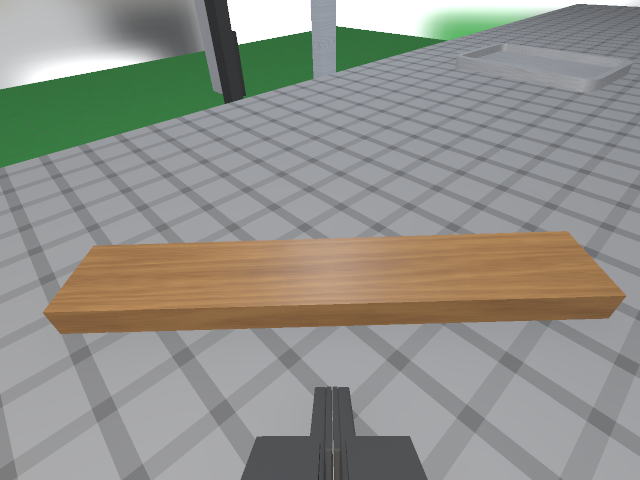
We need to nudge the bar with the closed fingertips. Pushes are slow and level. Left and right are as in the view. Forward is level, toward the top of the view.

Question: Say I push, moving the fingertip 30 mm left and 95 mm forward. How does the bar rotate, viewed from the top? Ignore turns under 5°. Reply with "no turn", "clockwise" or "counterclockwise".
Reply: clockwise

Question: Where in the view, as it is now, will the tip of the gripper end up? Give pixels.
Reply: (269, 221)

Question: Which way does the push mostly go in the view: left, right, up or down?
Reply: up

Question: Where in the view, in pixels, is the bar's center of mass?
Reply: (330, 279)

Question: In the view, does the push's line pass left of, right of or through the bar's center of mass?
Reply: Left of it
